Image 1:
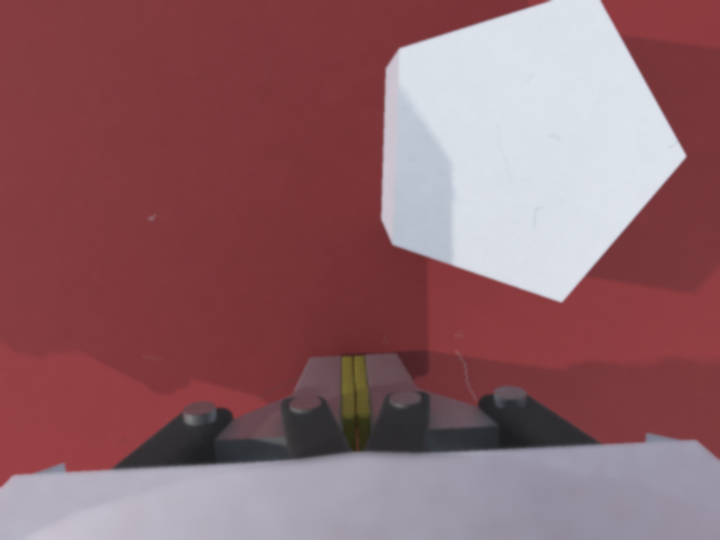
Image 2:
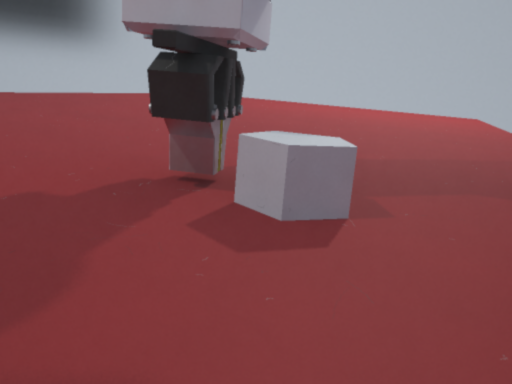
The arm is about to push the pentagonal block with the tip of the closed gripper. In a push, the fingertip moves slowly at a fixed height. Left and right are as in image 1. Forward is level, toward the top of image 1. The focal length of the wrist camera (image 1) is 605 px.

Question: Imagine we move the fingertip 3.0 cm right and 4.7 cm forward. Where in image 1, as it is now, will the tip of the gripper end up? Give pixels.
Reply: (529, 153)

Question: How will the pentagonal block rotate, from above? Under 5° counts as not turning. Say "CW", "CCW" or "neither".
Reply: CCW

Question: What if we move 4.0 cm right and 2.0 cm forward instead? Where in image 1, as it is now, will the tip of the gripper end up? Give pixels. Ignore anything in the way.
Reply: (574, 302)
